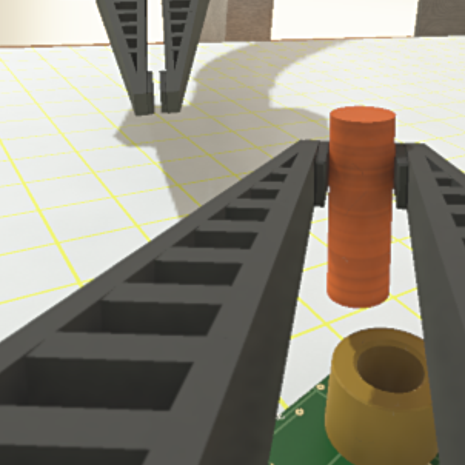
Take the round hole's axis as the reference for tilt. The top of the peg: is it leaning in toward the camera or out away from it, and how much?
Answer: Out away from the camera, 2 degrees
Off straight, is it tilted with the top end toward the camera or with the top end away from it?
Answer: Top away
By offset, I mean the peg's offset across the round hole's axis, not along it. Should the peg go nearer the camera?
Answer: Yes
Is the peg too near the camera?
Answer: No
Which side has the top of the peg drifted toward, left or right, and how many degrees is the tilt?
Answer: Left, 5°
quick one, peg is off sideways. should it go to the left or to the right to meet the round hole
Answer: to the right
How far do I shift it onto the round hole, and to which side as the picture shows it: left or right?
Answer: 9.6 mm to the right
